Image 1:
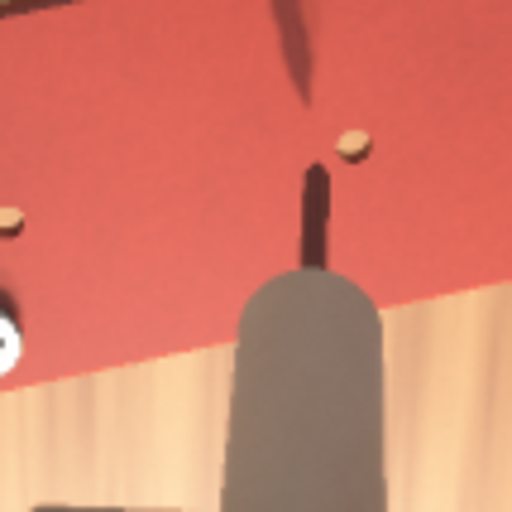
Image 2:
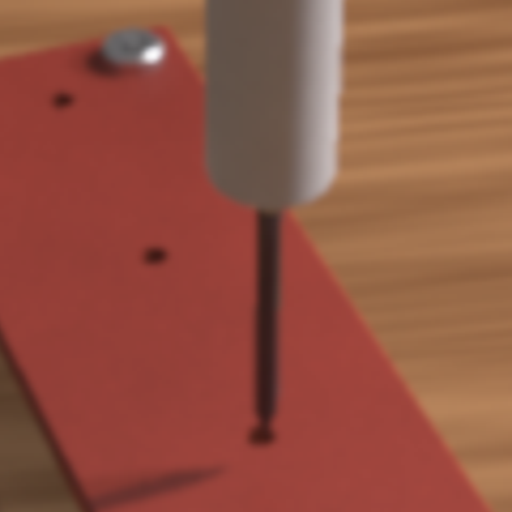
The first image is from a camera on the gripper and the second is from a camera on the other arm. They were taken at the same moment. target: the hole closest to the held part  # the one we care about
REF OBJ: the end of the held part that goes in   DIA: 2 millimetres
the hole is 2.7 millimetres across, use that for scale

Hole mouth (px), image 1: [354, 147]
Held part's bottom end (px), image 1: [317, 162]
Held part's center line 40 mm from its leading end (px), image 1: [307, 415]
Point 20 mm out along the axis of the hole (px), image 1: [396, 257]
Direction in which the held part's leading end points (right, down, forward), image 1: [0.03, -0.47, 0.88]
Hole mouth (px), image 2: [260, 435]
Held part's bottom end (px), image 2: [265, 433]
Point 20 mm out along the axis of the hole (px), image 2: [257, 237]
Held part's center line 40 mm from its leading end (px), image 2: [272, 48]
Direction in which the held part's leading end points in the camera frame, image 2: [-0.03, 0.59, 0.81]
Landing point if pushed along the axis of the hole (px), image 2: [265, 460]
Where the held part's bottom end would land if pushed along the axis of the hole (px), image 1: [312, 147]
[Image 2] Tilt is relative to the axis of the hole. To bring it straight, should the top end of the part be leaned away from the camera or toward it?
Lean it 8 degrees away from the camera.
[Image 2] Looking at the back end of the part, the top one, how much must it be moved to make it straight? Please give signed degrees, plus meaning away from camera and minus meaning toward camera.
+8°
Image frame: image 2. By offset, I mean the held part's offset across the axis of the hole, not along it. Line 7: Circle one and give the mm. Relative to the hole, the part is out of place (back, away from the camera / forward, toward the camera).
Forward, toward the camera, 3 mm
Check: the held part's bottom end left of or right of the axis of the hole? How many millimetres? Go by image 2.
0 mm
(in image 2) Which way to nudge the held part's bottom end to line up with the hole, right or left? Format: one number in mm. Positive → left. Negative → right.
0
